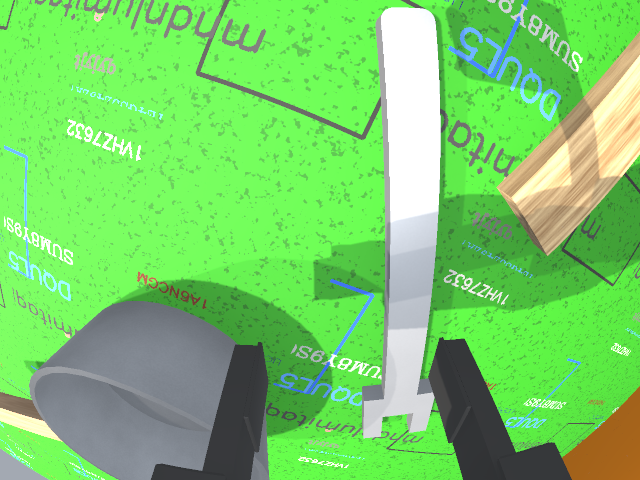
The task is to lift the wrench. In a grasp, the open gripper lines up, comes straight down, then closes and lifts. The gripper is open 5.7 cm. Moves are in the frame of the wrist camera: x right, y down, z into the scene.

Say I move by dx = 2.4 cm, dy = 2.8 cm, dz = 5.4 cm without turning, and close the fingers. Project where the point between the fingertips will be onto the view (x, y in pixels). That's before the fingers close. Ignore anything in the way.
(386, 373)

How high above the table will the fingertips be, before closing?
0.7 cm

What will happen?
It's held firmly, and lifts cleanly.
